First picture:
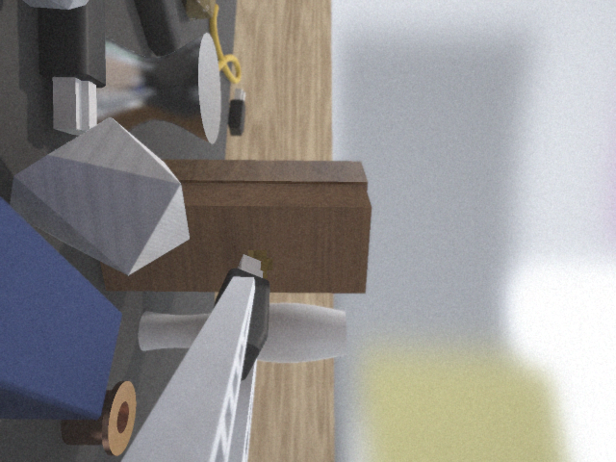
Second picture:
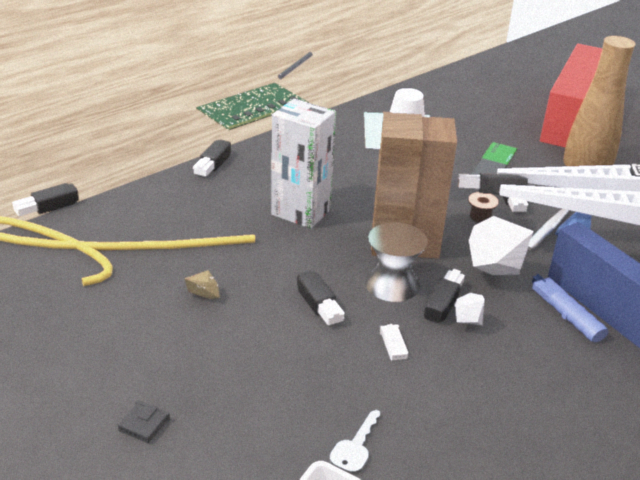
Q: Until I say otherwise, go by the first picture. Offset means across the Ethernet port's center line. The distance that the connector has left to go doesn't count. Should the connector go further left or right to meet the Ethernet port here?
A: right
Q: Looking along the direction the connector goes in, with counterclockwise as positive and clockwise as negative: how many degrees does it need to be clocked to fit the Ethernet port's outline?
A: 25°
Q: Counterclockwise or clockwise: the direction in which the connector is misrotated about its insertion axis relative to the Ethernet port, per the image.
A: clockwise
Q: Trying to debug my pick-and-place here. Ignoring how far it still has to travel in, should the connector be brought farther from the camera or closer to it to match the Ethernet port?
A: Farther
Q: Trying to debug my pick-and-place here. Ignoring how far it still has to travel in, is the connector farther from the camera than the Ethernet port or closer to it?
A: Closer
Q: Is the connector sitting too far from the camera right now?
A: No
